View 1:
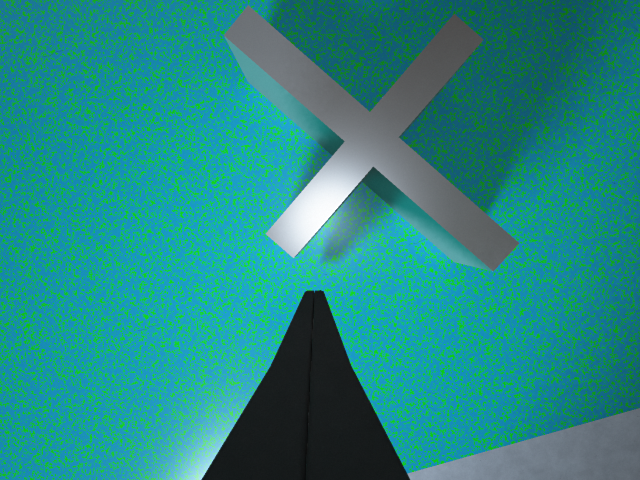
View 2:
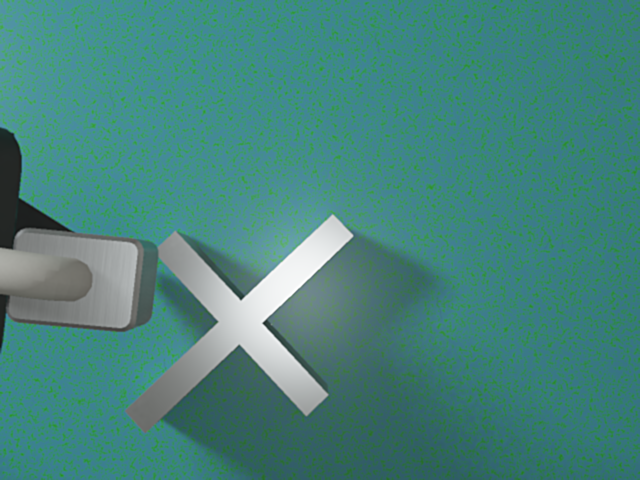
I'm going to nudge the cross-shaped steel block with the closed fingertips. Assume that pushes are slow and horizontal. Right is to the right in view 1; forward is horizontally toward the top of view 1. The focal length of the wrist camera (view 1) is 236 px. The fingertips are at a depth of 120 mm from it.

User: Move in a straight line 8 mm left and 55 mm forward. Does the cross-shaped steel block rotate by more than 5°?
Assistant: Yes.
